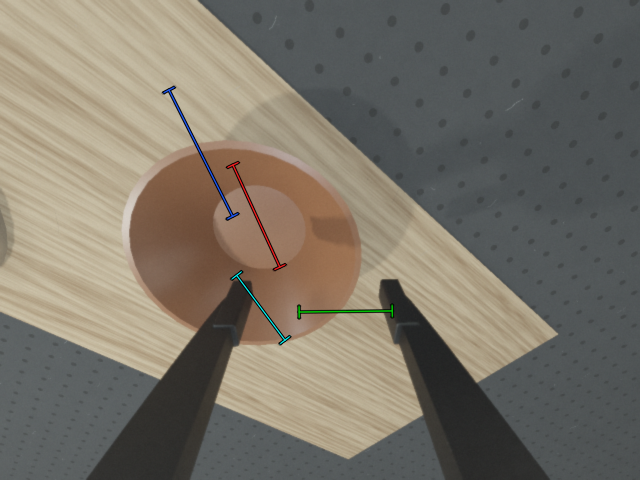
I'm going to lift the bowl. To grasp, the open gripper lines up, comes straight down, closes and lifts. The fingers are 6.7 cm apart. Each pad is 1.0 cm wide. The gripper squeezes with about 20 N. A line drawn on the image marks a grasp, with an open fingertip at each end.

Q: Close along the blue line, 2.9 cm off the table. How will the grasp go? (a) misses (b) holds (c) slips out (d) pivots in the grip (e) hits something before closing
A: d
